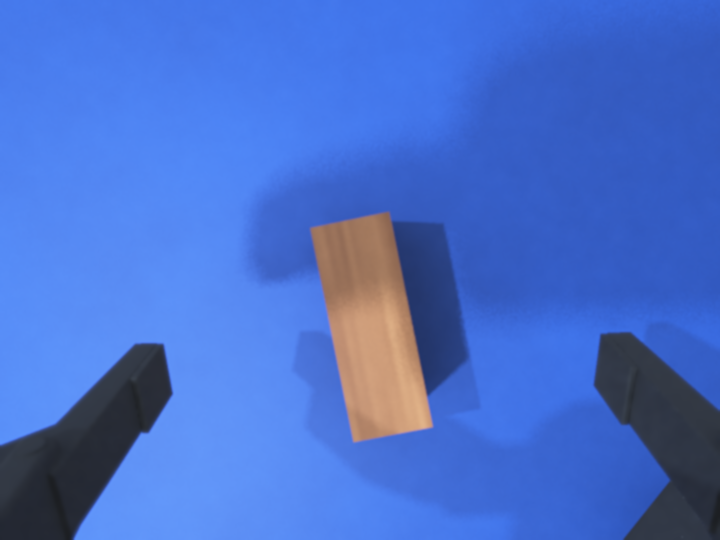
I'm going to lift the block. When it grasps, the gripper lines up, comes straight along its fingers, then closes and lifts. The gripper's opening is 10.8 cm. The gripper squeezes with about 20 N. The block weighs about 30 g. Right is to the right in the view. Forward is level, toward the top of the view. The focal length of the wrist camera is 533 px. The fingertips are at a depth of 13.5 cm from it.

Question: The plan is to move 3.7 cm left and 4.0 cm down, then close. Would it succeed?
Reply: Yes.

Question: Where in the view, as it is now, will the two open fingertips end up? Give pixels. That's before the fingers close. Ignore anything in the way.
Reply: (107, 344) and (432, 336)

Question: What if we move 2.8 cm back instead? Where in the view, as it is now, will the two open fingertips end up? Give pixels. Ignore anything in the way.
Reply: (169, 478) and (595, 471)

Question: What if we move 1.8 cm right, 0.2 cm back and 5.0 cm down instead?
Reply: (276, 348) and (589, 341)

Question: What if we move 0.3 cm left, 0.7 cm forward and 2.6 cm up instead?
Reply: (103, 360) and (632, 349)

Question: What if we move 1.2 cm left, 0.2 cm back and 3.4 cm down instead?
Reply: (174, 353) and (514, 345)
